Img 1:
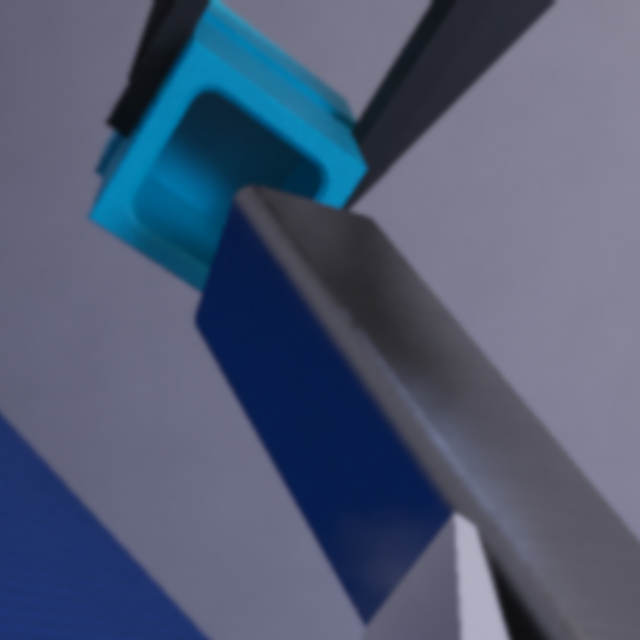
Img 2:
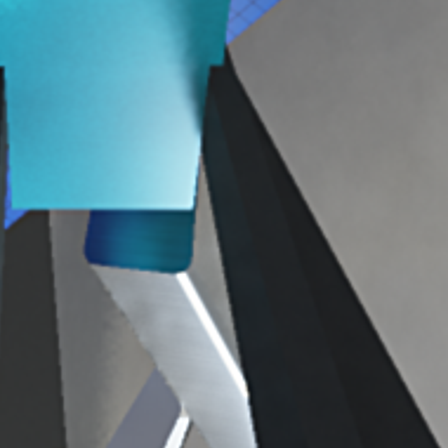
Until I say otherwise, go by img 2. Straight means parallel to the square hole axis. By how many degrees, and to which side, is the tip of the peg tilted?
20° to the left

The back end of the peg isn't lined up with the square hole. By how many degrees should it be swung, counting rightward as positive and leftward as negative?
-20°

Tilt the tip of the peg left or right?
Right

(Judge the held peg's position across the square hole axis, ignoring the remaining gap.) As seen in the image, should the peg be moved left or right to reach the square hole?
Left

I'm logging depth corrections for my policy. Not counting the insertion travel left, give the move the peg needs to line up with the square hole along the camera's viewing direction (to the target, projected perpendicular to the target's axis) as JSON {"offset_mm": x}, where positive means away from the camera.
{"offset_mm": -2}

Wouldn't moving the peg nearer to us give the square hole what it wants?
Yes

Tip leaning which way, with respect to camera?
Toward the camera.

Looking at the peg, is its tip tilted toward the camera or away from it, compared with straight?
toward
